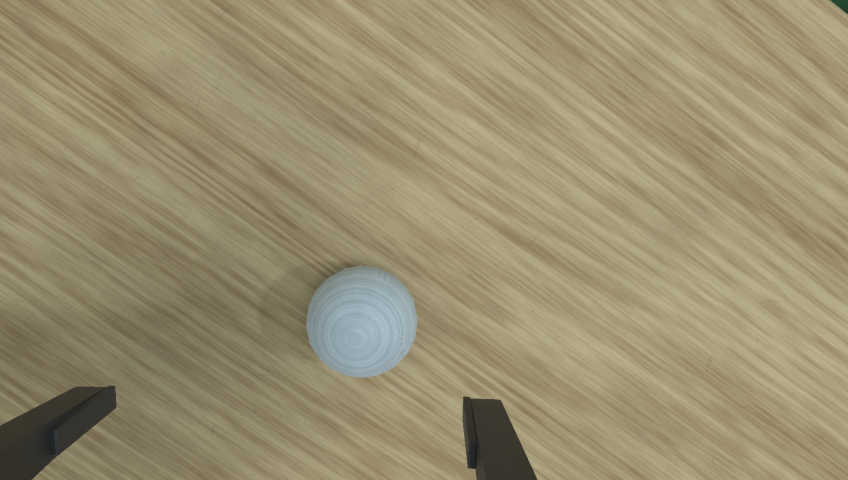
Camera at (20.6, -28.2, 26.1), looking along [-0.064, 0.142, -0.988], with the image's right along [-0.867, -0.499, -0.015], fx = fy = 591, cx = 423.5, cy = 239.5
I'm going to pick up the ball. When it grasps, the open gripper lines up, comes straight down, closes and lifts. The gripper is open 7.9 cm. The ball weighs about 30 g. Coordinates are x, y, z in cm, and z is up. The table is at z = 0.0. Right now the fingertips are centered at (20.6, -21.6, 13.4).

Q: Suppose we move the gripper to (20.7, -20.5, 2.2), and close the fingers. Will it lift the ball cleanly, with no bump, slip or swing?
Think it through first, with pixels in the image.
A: Open fingertips: (244, 304) and (432, 310)
Their height above the table: 2.2 cm
Way in: clear.
The fingers overlap it by 2.4 cm from their tips.
Width at the pads: 4.4 cm
Once gripped, the pads press on it about 10° from head-on.
Weight: about 30 g
Center of mass: (362, 321), 0.5 cm horizontally from the middle of where it's gripped
The pads can hold that.
Answer: Yes

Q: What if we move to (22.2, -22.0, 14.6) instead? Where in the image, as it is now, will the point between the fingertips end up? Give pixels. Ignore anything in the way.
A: (213, 369)

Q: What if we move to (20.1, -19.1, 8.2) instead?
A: (303, 402)

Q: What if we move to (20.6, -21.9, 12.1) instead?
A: (307, 368)

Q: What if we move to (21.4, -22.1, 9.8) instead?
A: (303, 318)

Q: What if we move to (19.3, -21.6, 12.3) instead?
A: (345, 408)

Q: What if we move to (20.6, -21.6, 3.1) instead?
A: (351, 292)
